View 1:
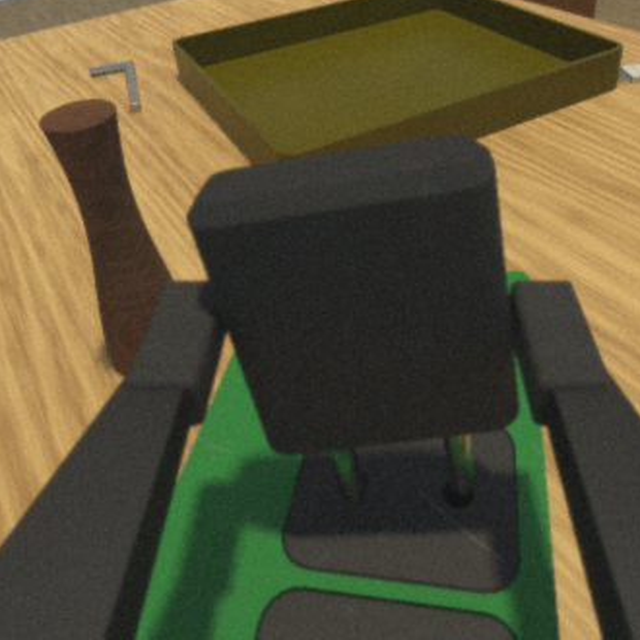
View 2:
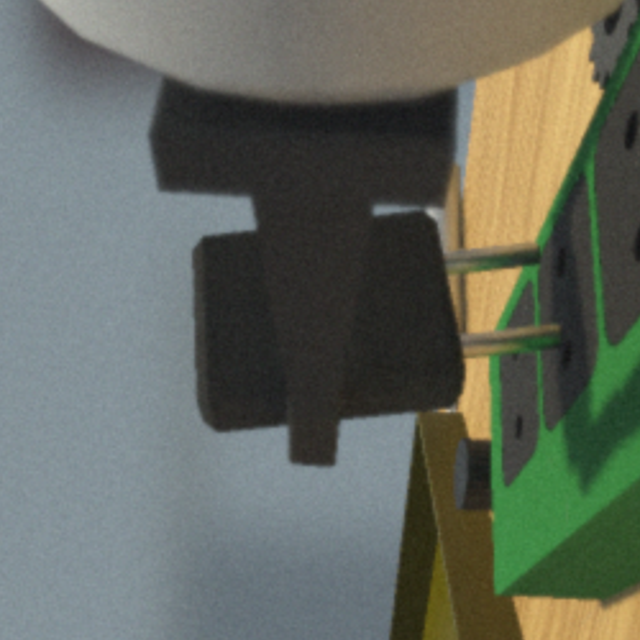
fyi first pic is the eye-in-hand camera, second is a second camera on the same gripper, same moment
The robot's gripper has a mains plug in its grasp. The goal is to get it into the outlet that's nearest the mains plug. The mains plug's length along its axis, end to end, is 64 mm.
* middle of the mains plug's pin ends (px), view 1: (409, 490)
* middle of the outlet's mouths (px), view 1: (404, 487)
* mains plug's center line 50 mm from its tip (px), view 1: (355, 255)
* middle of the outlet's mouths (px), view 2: (564, 307)
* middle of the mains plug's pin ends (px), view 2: (548, 293)
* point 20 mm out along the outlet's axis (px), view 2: (453, 304)
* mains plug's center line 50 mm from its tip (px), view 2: (273, 324)
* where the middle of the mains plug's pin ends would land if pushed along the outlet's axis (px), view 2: (568, 294)
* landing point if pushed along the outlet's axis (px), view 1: (409, 502)

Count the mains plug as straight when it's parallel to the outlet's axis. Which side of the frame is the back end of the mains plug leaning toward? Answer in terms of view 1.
Left

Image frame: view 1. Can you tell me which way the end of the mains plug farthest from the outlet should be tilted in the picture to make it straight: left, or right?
Right

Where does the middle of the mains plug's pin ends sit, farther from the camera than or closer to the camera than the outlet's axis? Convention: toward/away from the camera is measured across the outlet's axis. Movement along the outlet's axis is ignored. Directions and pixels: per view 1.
closer

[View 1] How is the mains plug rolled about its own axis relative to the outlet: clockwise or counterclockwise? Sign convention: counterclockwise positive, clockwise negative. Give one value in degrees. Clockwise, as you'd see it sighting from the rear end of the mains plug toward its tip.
9

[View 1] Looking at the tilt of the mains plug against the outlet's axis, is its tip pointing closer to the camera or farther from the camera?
closer
